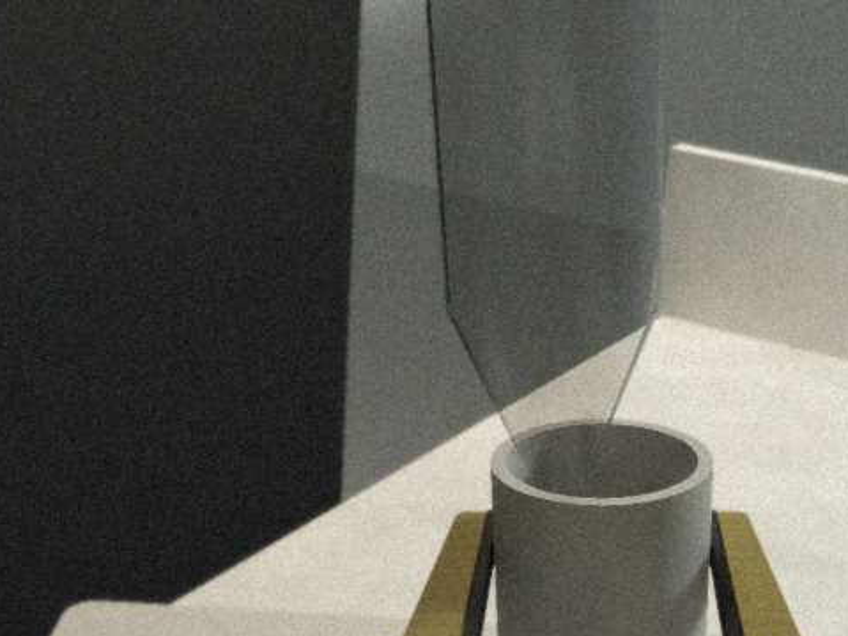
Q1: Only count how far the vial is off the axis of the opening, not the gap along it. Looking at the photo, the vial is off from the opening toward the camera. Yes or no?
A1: Yes
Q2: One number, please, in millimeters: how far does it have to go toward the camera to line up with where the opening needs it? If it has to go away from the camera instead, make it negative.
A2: -12.4 mm
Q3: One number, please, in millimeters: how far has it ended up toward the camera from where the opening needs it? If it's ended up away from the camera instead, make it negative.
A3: +12.4 mm
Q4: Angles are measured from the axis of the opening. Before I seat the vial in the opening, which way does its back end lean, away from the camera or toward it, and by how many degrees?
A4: Away from the camera, by 2 degrees.
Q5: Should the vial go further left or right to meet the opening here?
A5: right
